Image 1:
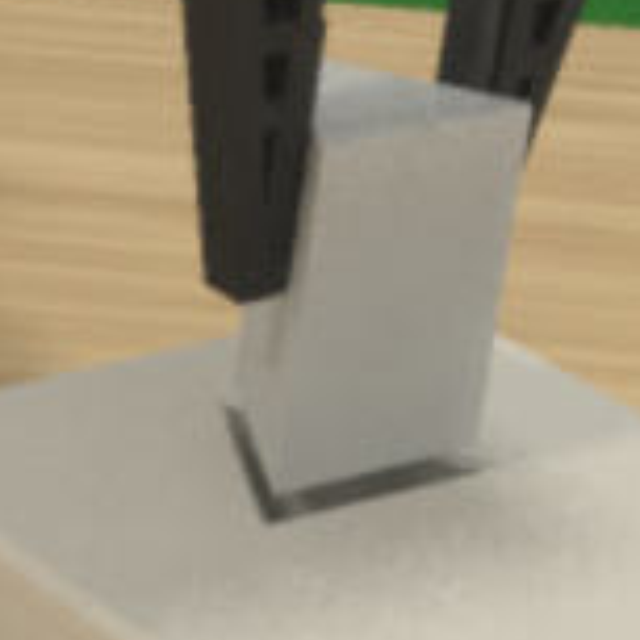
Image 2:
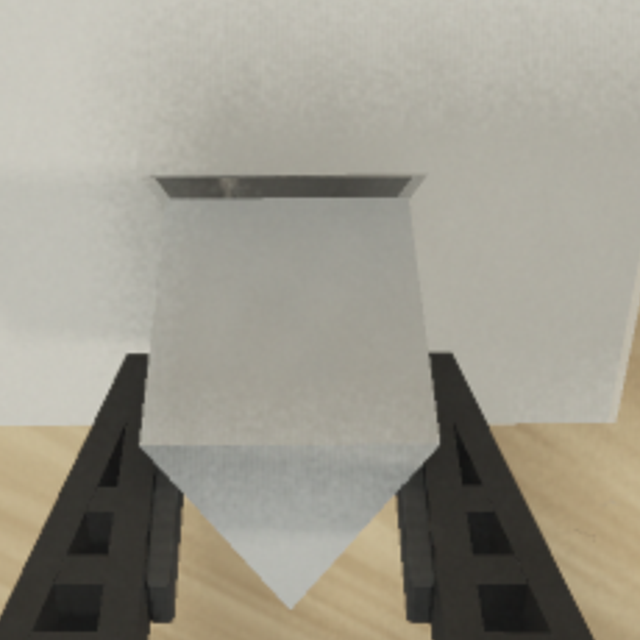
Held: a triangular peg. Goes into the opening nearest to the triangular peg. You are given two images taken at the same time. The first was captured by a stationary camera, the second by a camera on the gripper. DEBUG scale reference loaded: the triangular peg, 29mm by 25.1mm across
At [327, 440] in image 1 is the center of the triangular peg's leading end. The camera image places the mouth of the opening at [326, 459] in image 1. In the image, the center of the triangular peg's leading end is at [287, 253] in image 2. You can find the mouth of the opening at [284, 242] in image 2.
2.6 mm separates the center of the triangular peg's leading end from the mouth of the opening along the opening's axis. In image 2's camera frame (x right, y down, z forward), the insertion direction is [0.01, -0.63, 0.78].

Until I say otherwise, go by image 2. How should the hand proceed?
It's lined up and straight, so push it straight in.
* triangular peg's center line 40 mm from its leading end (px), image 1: [375, 112]
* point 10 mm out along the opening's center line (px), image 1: [338, 380]
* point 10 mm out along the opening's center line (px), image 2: [284, 292]
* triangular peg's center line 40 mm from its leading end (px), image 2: [289, 493]
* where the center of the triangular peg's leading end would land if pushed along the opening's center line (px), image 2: [287, 241]
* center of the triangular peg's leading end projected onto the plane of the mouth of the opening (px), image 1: [324, 460]
